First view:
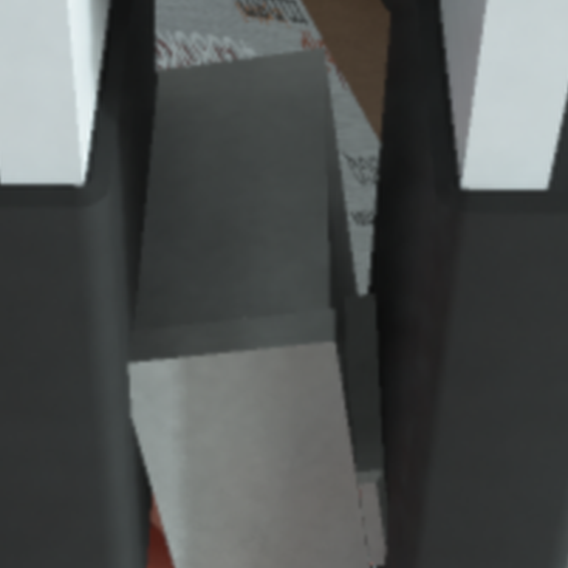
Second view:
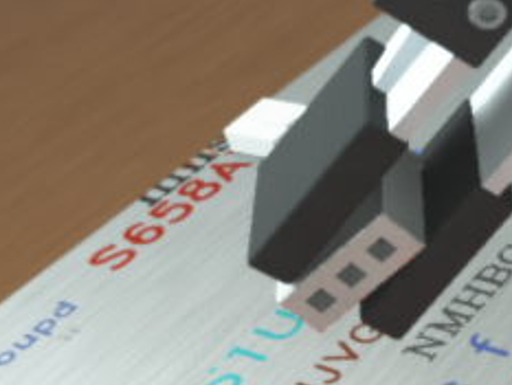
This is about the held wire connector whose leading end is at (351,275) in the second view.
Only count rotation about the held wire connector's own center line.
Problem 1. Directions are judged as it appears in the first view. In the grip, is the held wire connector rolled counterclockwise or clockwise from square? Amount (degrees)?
9 degrees counterclockwise
